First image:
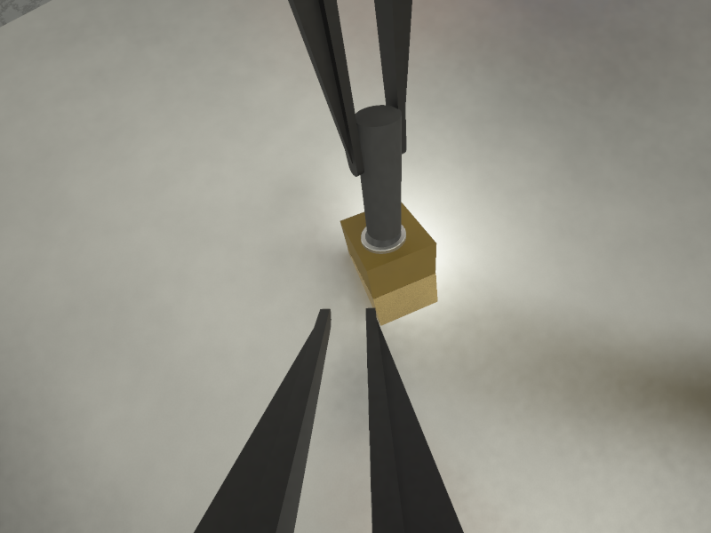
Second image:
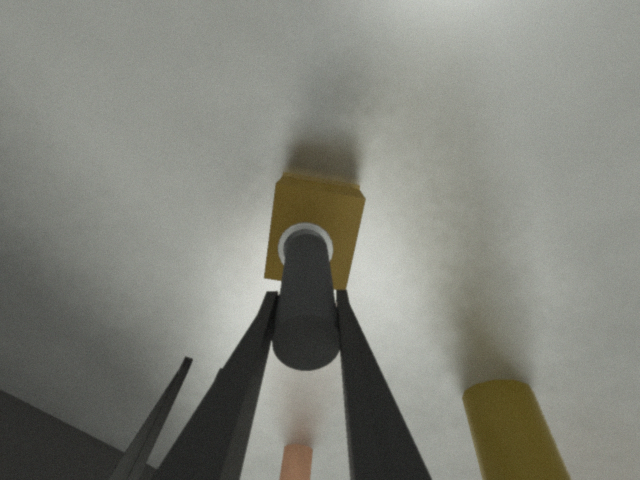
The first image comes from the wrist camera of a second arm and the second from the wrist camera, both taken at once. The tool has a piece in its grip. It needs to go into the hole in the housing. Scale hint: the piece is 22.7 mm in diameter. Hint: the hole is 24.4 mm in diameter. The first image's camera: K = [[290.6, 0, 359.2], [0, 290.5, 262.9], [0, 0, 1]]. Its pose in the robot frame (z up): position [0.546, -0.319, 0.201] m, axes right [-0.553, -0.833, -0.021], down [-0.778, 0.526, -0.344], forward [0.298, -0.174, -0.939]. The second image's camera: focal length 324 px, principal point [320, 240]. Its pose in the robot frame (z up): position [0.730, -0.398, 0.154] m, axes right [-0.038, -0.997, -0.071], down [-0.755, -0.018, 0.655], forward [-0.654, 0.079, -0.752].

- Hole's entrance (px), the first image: [383, 234]
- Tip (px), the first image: [383, 228]
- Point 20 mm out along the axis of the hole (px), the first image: [379, 210]
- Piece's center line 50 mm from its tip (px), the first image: [379, 159]
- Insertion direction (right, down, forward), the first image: [0.17, 0.66, 0.74]
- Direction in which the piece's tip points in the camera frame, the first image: [0.11, 0.64, 0.76]
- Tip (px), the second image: [307, 253]
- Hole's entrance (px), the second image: [305, 250]
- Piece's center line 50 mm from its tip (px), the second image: [306, 305]
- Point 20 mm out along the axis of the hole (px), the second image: [303, 264]
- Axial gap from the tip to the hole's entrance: 4.8 mm
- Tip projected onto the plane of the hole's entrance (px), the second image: [307, 250]
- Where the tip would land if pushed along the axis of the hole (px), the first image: [384, 233]
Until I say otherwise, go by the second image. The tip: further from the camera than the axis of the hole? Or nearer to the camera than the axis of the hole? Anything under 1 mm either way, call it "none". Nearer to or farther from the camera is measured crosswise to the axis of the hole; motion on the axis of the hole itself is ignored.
none
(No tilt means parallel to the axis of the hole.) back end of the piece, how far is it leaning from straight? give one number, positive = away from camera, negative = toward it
+3°
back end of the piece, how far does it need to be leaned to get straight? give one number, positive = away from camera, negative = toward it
-3°
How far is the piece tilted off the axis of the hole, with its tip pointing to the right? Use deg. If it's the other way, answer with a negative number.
-3
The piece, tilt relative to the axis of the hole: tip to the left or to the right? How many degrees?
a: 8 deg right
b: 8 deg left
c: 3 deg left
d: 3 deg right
c
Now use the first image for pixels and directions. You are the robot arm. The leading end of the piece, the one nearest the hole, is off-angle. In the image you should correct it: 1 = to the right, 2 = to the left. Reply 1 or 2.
1
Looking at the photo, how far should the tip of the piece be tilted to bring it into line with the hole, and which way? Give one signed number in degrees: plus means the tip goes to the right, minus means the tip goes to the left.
4°
